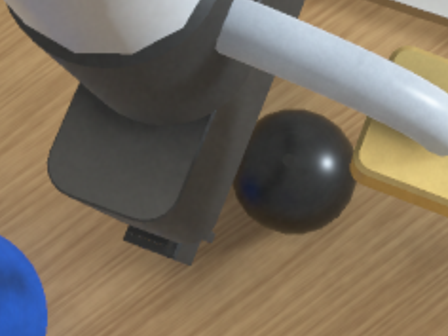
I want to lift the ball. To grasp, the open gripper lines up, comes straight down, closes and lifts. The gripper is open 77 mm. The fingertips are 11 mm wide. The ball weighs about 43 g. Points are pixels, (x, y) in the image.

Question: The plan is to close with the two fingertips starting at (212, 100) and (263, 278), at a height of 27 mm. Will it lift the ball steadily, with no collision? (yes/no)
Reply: no
